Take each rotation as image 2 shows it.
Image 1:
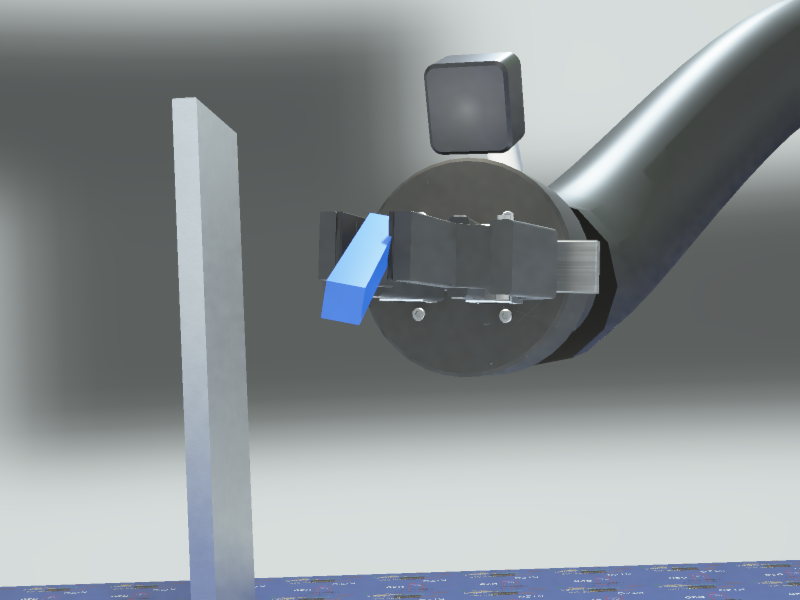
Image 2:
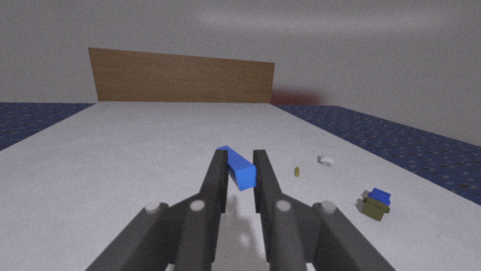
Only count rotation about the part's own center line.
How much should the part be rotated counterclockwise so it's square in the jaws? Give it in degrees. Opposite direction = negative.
-14
